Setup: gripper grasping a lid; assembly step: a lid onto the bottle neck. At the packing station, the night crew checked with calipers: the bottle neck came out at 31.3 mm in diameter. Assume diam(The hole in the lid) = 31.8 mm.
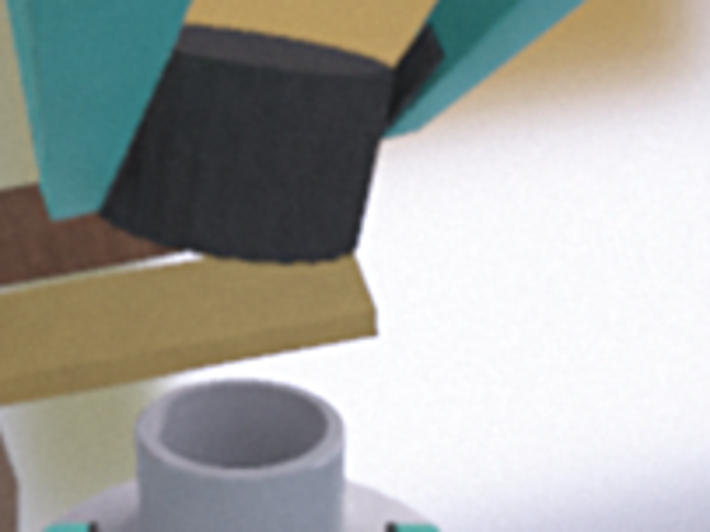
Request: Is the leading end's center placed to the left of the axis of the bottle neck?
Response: Yes
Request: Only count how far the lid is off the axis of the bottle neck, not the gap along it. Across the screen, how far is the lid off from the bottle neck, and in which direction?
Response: 2 mm to the left
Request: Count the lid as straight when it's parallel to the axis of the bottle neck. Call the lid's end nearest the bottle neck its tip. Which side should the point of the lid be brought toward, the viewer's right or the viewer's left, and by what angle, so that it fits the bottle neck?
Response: The viewer's right, 9°
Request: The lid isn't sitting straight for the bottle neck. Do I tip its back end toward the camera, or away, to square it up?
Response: Toward
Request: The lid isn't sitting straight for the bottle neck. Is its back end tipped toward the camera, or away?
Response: Away
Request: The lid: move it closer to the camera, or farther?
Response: Closer
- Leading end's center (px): (227, 221)
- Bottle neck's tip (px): (240, 423)
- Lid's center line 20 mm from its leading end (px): (250, 73)
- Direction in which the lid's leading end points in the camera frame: [-0.14, 0.92, 0.37]
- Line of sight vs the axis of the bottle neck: 60°
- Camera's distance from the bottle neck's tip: 16.9 cm
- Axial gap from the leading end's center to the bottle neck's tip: 31 mm
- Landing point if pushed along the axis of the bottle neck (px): (229, 417)
